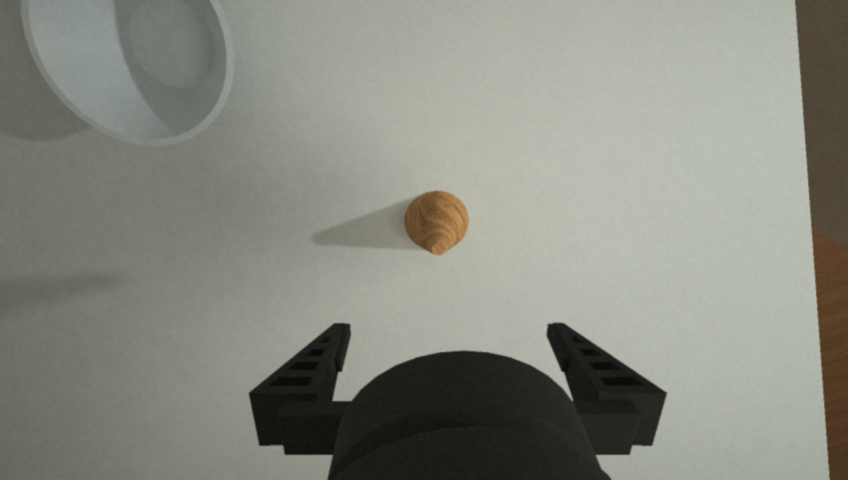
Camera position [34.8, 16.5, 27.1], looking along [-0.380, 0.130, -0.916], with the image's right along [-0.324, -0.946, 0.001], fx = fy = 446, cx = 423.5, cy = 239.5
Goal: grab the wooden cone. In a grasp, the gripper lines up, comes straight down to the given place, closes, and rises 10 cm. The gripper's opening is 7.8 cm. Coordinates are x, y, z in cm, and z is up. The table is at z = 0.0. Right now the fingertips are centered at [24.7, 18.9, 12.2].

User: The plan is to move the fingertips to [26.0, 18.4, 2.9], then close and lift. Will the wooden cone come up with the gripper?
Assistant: No
